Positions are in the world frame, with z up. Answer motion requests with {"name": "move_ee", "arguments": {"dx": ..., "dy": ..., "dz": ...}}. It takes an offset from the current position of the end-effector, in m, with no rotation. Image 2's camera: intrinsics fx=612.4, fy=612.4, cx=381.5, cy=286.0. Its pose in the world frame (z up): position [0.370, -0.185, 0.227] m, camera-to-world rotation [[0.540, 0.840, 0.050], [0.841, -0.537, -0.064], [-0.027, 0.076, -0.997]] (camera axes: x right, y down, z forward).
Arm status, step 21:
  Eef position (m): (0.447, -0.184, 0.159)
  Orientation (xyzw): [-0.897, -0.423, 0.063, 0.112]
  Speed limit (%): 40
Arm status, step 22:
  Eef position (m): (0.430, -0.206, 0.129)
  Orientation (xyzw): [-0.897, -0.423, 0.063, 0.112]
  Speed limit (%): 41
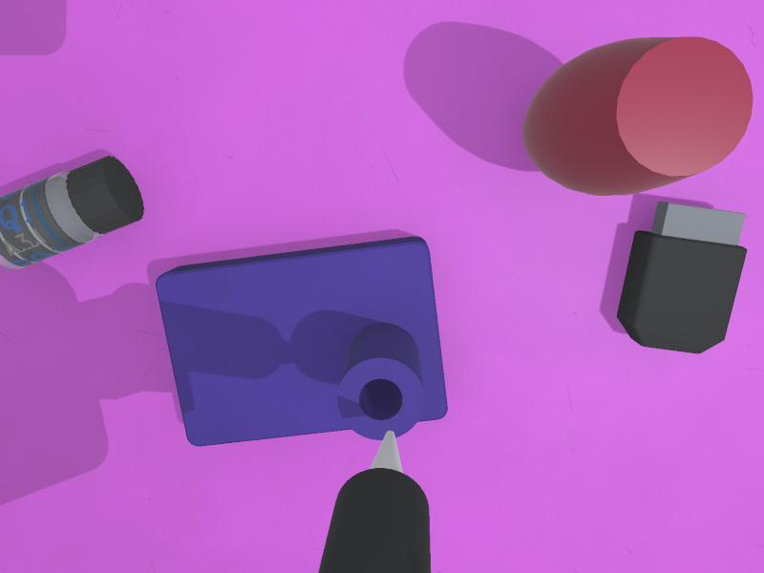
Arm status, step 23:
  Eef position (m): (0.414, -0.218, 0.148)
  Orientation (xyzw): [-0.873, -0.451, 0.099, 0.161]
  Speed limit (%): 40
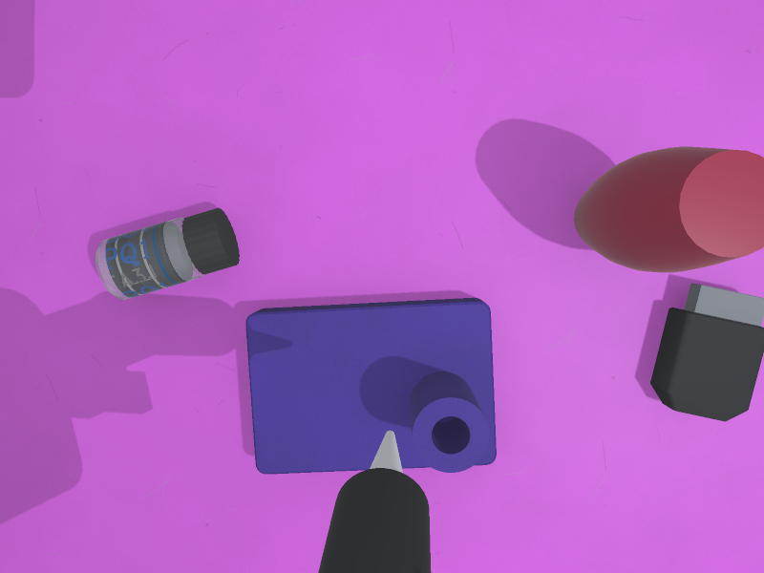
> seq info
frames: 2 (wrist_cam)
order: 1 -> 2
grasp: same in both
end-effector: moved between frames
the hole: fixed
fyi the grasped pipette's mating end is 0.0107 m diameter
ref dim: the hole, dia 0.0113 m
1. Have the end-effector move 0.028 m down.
{"name": "move_ee", "arguments": {"dx": 0.000, "dy": 0.000, "dz": -0.028}}
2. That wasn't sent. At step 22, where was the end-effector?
(0.430, -0.206, 0.129)
